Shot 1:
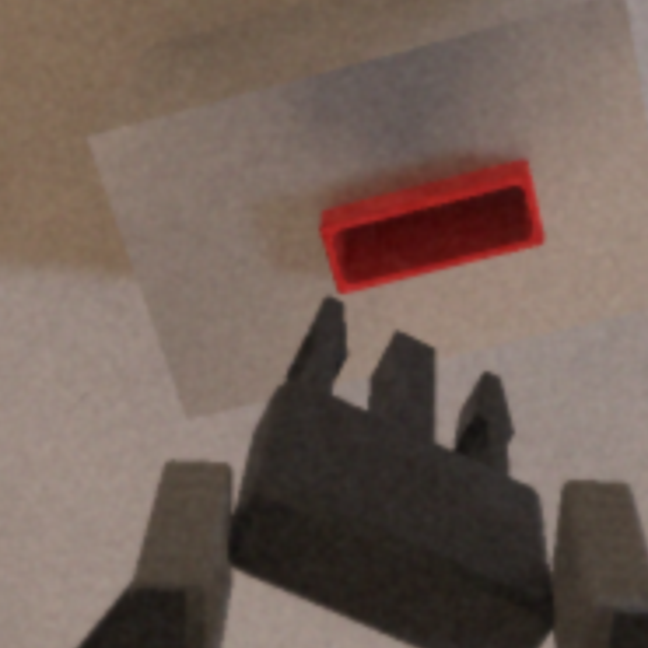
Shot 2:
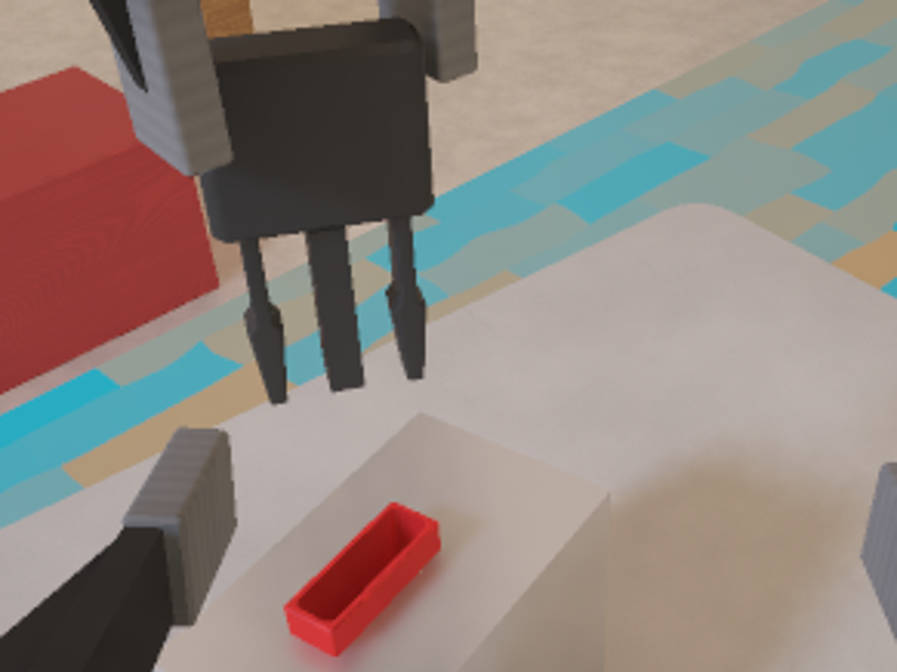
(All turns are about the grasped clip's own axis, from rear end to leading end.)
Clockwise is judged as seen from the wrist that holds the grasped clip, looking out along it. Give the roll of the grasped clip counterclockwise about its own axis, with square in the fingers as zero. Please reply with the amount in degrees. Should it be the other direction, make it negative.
-23
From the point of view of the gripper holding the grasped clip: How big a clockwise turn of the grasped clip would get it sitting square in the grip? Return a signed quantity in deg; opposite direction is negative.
-23
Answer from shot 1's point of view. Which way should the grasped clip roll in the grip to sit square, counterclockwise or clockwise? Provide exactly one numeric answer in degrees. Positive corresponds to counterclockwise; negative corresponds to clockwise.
23
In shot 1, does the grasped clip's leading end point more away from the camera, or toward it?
Away
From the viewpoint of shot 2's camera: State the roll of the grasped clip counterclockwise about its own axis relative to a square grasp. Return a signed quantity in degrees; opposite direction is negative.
-23
